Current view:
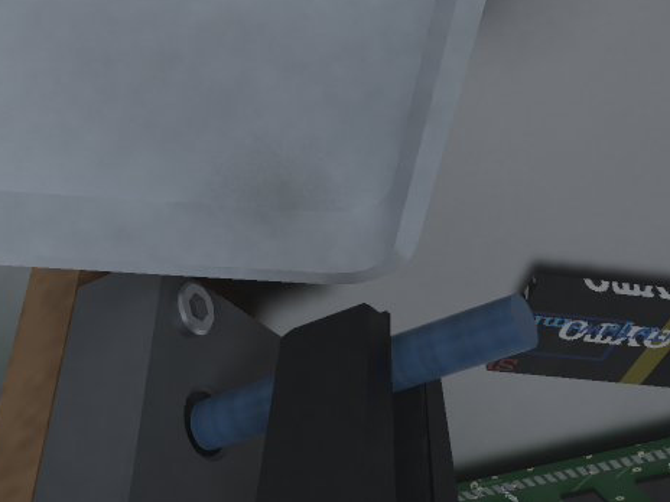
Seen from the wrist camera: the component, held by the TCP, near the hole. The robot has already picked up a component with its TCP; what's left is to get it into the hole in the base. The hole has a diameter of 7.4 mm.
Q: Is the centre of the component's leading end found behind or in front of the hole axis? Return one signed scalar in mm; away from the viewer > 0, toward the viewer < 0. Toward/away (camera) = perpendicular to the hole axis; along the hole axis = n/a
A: -1

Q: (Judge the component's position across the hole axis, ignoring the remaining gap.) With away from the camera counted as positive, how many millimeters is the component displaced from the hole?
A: -1 mm

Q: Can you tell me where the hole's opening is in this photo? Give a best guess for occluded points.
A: [209, 421]

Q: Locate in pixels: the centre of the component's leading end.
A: [206, 425]

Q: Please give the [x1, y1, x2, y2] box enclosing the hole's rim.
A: [187, 389, 229, 455]

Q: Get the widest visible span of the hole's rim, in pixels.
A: 67

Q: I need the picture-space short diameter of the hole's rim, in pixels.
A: 41

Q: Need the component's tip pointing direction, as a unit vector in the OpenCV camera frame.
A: [-0.82, 0.40, 0.40]

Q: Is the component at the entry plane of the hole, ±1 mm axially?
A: yes

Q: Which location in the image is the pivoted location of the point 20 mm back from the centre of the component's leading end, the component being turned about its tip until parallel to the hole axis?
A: [349, 377]

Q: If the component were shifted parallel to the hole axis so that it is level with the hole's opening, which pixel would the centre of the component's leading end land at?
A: [205, 425]
